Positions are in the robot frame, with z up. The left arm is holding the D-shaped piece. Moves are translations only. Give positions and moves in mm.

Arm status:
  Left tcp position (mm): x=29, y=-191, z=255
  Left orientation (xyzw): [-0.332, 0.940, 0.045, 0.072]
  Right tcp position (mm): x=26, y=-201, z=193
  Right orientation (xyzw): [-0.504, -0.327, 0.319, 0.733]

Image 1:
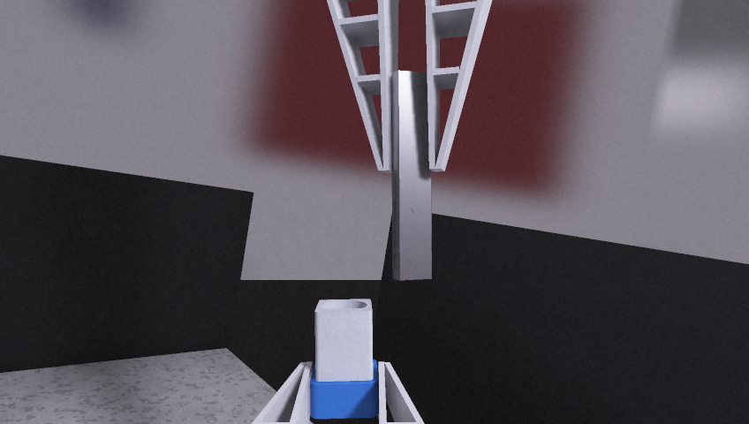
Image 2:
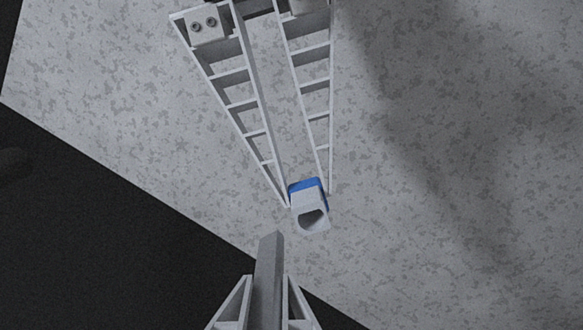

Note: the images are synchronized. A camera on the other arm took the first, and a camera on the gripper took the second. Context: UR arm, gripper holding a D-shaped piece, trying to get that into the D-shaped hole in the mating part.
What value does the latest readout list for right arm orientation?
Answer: [-0.504, -0.327, 0.319, 0.733]
